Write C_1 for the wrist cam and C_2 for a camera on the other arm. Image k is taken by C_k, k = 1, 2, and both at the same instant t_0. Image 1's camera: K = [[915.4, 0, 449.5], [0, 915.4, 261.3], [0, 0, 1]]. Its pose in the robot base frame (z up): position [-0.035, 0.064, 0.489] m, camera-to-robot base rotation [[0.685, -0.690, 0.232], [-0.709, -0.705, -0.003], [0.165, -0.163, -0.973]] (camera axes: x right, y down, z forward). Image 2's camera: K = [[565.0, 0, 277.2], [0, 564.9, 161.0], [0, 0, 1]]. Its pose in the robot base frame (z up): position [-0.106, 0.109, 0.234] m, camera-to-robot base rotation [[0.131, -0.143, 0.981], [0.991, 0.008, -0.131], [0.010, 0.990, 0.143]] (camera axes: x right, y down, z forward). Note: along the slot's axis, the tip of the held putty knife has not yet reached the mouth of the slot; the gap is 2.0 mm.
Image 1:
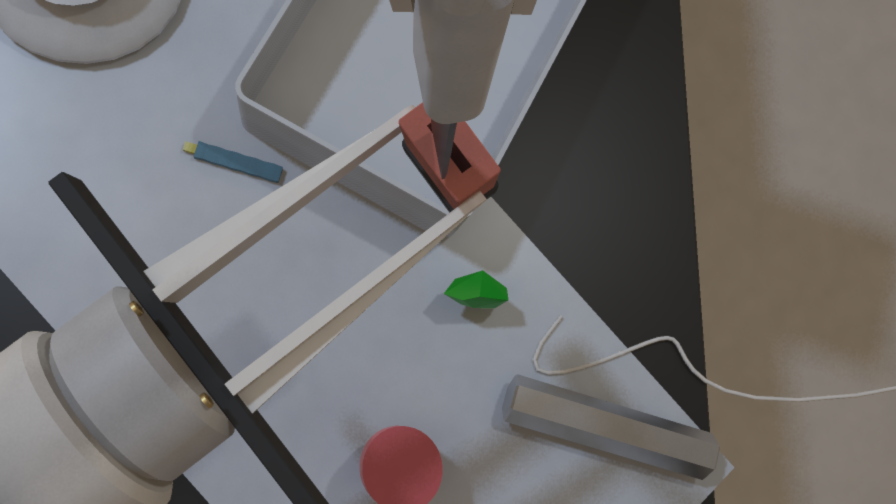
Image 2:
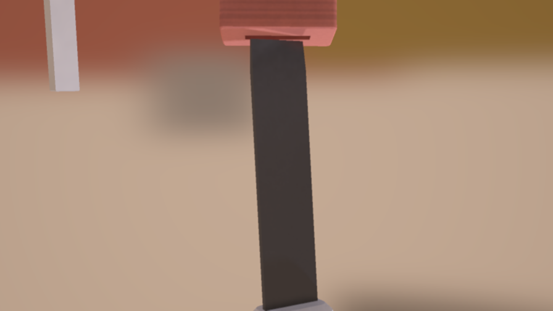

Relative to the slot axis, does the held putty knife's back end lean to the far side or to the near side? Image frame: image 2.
far side
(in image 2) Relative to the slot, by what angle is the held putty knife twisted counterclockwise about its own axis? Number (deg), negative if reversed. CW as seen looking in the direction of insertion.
-26
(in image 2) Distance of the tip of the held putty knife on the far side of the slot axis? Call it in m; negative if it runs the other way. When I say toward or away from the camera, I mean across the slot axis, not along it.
-0.0044
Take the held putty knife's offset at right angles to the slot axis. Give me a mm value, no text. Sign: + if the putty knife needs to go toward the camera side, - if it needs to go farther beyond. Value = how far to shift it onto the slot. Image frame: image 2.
-4.4
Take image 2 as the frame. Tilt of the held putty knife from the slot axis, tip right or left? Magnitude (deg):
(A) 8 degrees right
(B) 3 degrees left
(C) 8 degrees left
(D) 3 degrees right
B
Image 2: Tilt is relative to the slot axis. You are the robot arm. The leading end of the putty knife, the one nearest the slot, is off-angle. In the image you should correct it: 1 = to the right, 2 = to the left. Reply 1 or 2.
1
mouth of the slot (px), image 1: (449, 145)
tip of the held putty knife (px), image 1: (438, 154)
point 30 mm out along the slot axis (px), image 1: (448, 129)
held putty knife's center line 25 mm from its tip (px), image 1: (441, 132)
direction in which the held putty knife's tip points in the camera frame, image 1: [-0.05, 0.12, 0.99]
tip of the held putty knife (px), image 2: (276, 40)
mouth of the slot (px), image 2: (277, 37)
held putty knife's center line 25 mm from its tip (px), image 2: (281, 132)
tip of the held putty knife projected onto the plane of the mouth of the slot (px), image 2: (276, 32)
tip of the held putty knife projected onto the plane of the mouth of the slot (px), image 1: (438, 155)
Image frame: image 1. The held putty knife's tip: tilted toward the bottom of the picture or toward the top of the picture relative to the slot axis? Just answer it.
down
